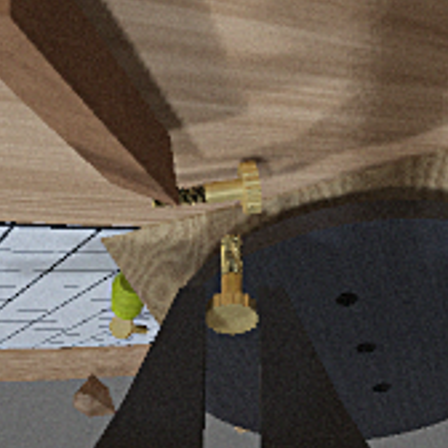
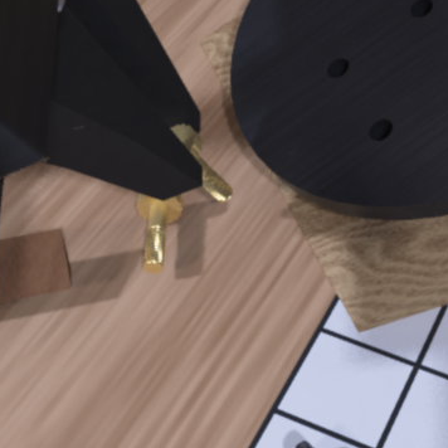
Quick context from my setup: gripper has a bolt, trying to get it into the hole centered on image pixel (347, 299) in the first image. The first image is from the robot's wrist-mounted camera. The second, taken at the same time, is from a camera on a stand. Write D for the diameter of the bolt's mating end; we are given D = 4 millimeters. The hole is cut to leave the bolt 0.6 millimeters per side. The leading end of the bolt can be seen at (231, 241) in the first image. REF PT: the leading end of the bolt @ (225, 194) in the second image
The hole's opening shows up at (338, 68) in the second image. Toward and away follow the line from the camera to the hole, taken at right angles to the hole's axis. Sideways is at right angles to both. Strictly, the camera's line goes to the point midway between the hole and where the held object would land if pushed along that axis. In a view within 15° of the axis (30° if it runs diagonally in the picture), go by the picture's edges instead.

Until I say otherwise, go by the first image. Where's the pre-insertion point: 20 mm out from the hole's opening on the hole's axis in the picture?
(357, 372)

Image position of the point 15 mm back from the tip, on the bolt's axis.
(231, 301)

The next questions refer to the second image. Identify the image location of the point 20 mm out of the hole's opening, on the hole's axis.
(295, 9)

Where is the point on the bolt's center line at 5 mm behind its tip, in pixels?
(212, 182)

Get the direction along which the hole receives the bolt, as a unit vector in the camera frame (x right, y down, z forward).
[0.45, 0.50, 0.74]

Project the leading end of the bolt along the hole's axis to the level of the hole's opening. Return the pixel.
(237, 206)

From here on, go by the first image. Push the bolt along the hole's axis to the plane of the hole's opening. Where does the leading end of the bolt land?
(231, 222)

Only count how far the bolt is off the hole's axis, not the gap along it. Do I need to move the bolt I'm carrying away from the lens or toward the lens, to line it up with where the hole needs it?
I need to move it away from the lens.

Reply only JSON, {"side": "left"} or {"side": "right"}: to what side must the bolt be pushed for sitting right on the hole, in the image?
{"side": "right"}
